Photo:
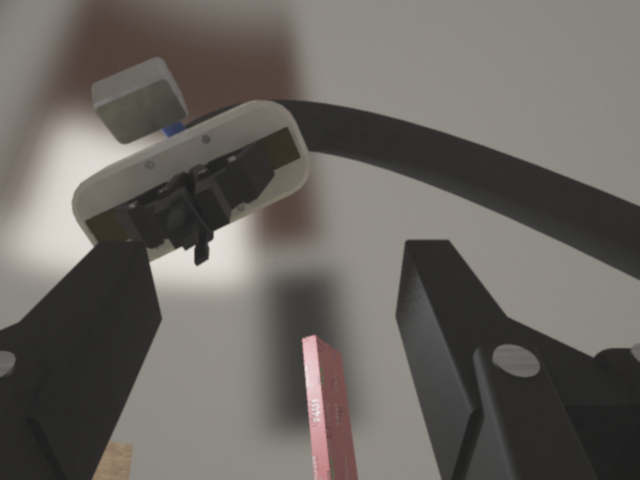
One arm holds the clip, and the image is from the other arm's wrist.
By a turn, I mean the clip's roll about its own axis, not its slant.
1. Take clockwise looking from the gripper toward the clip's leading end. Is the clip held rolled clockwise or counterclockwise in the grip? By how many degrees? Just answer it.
clockwise, 6.2 degrees
